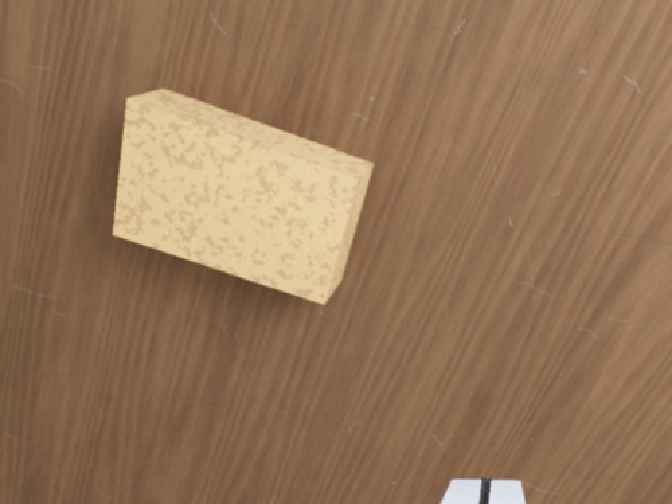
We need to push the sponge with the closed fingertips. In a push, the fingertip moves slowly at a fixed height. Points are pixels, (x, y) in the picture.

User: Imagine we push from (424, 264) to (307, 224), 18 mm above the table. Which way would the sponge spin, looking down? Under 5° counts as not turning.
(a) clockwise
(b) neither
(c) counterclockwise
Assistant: b
